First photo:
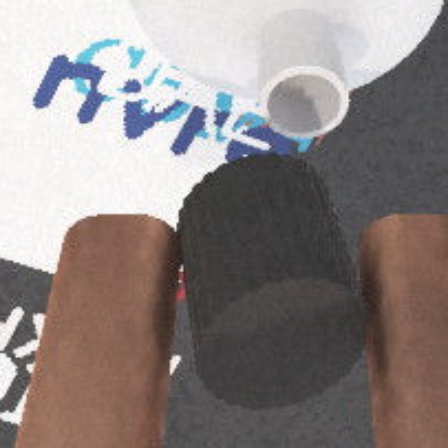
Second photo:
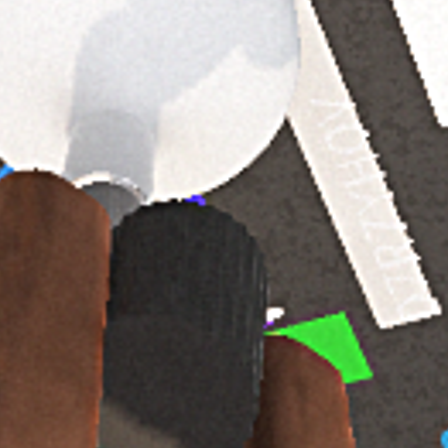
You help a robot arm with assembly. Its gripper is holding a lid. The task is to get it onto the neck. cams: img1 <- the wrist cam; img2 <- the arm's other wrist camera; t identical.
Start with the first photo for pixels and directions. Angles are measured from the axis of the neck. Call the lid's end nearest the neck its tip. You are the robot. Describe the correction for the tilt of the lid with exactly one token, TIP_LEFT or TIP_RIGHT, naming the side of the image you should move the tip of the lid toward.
TIP_RIGHT
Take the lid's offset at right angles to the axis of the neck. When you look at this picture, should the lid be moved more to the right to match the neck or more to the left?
right
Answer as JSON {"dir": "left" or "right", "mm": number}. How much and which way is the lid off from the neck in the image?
{"dir": "left", "mm": 7.1}
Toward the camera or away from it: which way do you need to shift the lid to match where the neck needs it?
Toward
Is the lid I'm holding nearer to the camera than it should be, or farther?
It's farther than it should be.
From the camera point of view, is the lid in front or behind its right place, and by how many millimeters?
Behind, 7.2 mm
